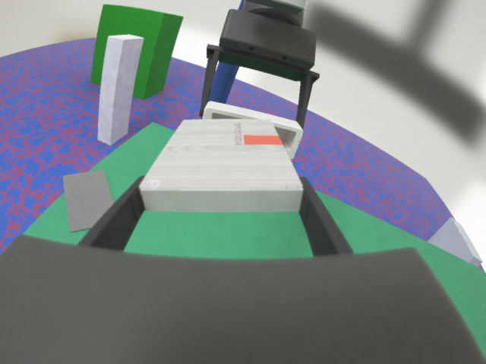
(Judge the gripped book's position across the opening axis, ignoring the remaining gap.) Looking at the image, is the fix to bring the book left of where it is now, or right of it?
The fix is to bring it right.
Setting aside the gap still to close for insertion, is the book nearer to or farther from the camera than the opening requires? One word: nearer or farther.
nearer
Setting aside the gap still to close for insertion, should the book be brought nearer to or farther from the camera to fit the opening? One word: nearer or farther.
farther
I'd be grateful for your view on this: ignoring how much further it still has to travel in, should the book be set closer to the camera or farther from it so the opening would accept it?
farther
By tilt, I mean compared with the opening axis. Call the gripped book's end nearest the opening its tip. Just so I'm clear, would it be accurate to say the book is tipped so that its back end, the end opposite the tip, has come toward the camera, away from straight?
Yes
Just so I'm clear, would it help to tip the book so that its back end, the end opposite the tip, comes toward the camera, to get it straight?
No
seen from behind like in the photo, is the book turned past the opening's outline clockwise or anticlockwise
anticlockwise
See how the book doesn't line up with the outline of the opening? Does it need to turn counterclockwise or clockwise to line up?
clockwise
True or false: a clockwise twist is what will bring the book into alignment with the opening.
True
